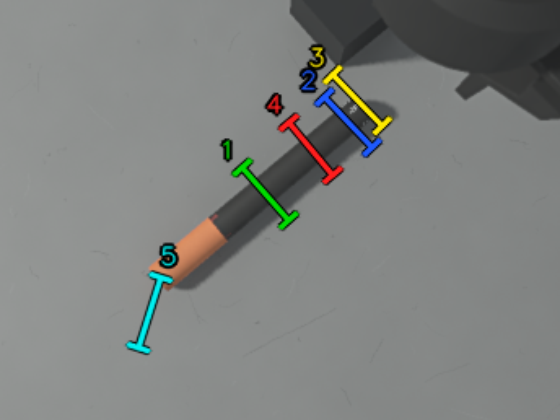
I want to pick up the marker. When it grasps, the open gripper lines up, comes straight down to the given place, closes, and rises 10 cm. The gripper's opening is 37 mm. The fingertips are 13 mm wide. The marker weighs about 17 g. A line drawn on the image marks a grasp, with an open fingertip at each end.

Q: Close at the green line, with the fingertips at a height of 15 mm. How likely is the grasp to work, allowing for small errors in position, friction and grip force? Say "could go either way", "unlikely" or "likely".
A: unlikely
